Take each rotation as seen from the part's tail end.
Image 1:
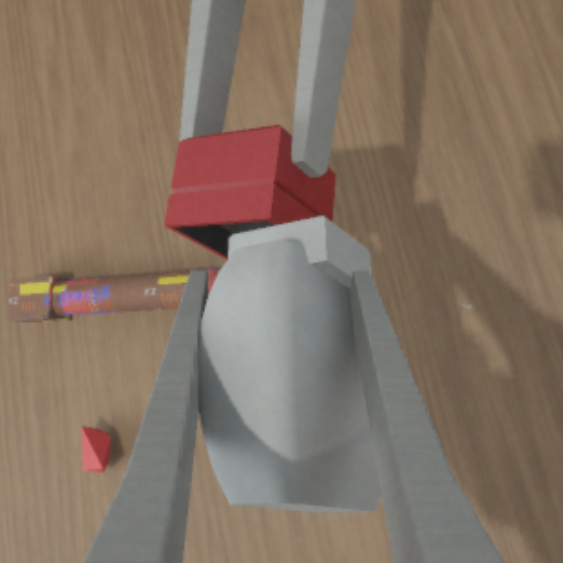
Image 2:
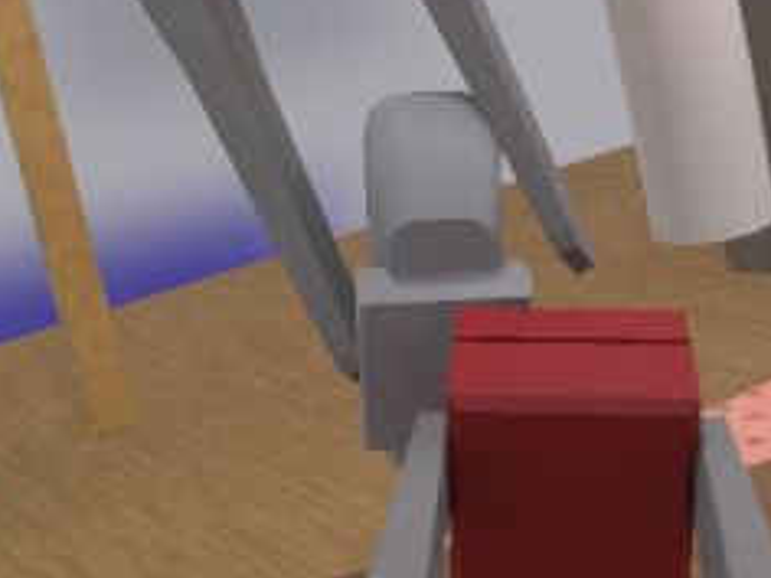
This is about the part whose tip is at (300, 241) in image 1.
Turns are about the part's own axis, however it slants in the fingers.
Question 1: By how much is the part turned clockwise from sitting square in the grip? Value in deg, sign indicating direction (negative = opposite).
-30
